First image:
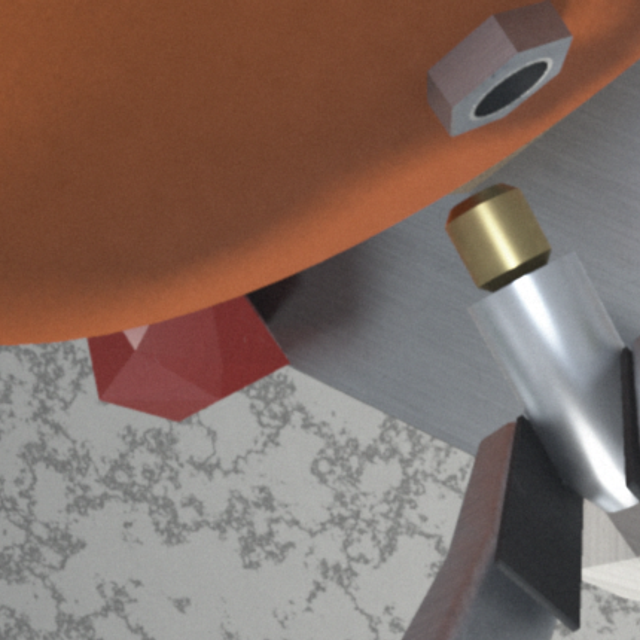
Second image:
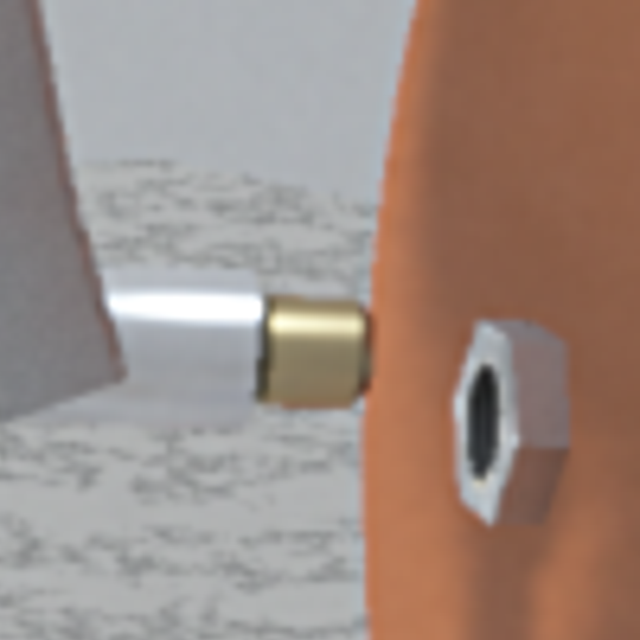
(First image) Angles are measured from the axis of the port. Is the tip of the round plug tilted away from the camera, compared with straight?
No
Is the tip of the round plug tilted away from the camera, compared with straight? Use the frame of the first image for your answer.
No
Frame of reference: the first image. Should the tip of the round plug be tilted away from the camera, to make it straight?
Yes
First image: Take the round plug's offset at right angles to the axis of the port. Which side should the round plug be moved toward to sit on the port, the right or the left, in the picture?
right
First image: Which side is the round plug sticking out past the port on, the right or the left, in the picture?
left
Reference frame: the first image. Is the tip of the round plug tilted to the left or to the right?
The tip is tilted to the right.
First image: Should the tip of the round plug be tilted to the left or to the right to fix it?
The tip should be tilted to the left.
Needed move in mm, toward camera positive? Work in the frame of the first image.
-1 mm
